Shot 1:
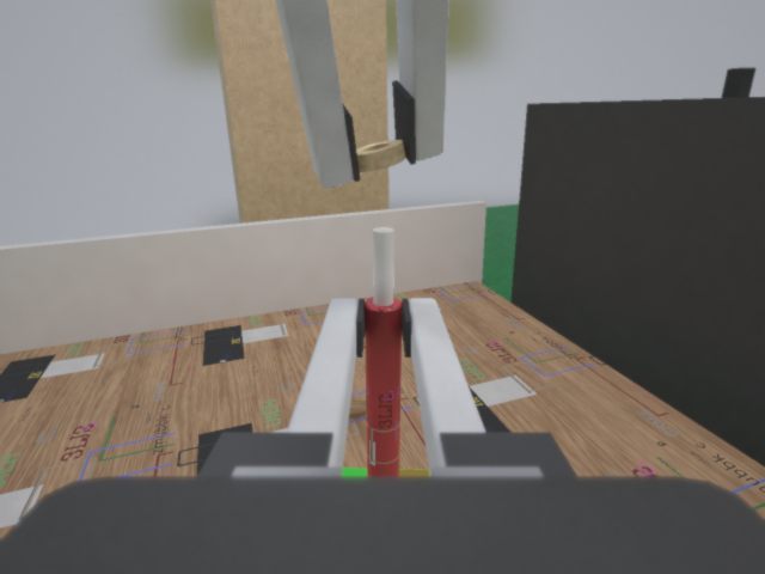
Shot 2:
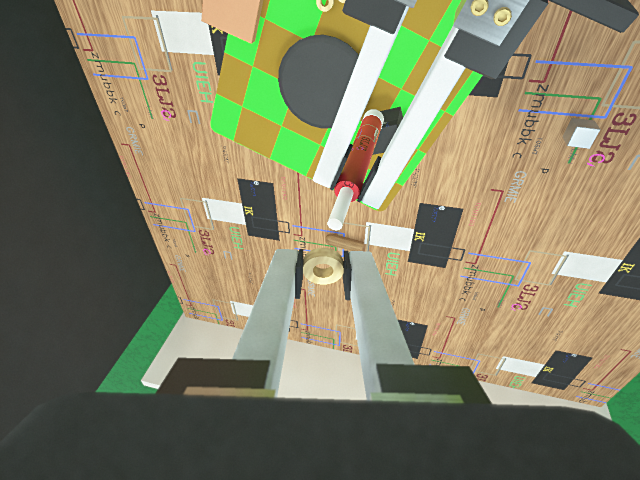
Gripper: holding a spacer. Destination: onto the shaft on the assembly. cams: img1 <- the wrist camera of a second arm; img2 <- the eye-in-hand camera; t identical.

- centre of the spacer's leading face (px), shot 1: (379, 164)
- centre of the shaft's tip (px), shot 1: (383, 229)
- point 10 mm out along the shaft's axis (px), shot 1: (383, 200)
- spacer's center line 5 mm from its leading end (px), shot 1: (376, 148)
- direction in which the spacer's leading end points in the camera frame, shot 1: [0.23, 0.88, 0.41]
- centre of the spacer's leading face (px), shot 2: (323, 261)
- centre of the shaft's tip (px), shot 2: (334, 224)
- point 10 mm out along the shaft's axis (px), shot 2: (329, 238)
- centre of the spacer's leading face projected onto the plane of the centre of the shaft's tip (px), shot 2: (334, 230)
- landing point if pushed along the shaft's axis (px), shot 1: (380, 227)

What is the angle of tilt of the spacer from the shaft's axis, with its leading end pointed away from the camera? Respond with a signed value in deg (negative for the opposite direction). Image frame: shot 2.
4

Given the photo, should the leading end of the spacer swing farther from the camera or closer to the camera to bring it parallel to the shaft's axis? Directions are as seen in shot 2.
closer

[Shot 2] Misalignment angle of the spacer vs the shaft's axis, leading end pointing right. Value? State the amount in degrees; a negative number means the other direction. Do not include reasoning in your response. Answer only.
-13

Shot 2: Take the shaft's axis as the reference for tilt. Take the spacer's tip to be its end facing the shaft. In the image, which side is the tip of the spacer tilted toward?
Left

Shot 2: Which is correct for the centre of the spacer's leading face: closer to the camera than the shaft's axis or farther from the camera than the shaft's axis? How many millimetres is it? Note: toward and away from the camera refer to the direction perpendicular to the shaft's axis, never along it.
3.4 mm farther
